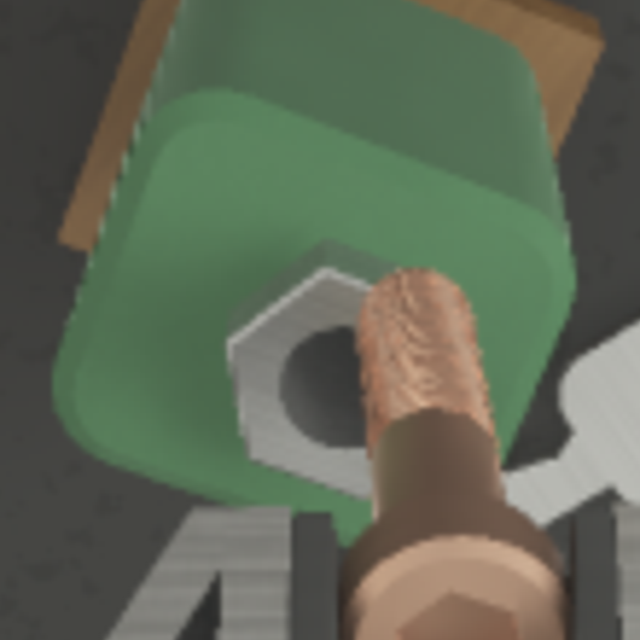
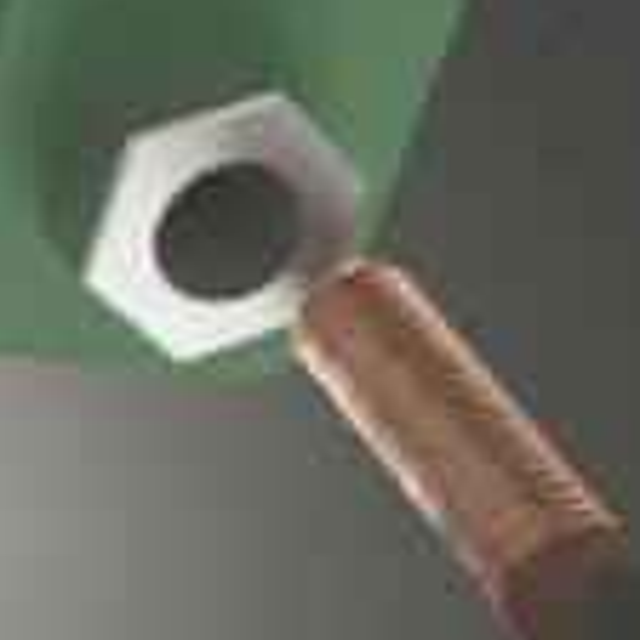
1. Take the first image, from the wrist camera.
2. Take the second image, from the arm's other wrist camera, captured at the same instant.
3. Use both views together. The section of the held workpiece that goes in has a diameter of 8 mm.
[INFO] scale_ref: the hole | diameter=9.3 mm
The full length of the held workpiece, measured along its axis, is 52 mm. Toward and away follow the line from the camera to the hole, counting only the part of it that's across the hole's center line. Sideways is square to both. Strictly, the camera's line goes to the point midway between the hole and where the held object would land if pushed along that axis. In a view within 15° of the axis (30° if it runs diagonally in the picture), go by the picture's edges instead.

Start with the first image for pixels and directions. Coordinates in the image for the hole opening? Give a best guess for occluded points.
[345, 388]
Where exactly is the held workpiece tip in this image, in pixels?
[414, 320]
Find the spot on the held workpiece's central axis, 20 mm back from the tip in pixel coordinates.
[429, 426]
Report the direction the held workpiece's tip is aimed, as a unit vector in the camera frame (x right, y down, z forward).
[-0.14, -0.41, 0.90]
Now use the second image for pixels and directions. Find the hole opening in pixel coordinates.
[229, 234]
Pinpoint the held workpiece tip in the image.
[353, 312]
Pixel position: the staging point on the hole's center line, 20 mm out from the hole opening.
[380, 417]
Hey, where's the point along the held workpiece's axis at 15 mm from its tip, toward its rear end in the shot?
[467, 456]
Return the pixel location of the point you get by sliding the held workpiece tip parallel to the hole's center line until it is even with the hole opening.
[330, 286]
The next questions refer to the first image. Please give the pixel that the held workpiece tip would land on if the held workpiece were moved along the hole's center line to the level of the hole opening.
[414, 305]
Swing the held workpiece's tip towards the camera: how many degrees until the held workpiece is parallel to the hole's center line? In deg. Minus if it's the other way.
0
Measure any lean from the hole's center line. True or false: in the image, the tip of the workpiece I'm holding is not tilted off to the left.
False
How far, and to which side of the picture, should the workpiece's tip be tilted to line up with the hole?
2° to the right
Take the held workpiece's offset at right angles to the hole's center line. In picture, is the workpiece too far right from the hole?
Yes
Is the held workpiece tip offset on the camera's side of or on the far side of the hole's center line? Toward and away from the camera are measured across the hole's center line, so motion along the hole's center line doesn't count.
camera's side
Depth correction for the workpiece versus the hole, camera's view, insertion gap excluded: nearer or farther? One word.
farther
